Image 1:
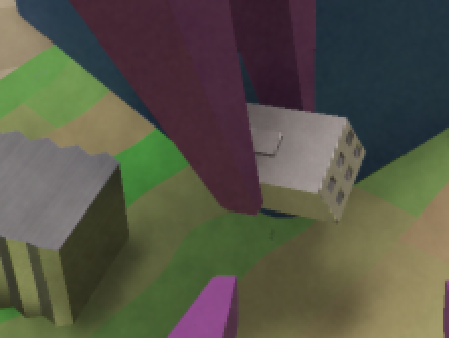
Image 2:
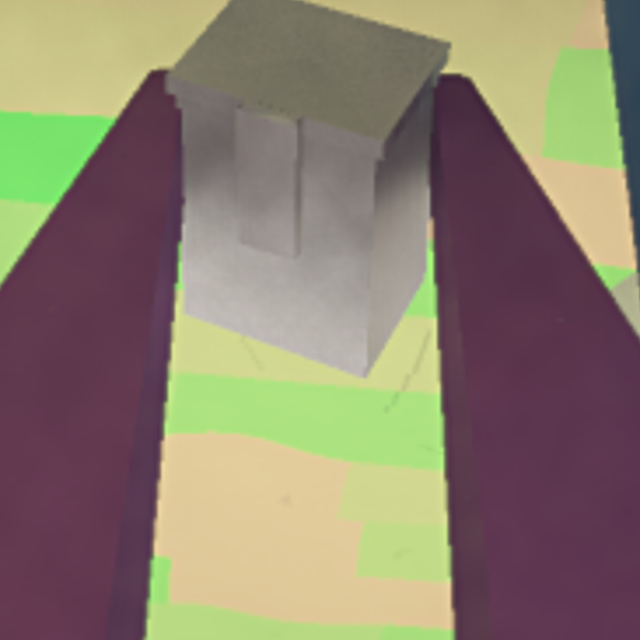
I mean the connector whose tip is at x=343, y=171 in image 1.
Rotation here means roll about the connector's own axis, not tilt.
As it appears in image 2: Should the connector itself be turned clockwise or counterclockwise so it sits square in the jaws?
Counterclockwise
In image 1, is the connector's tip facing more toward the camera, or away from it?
Toward
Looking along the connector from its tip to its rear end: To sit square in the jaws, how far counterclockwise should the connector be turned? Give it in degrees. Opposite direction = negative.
-24
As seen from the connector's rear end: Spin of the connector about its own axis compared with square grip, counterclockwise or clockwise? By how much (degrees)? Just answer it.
24° clockwise
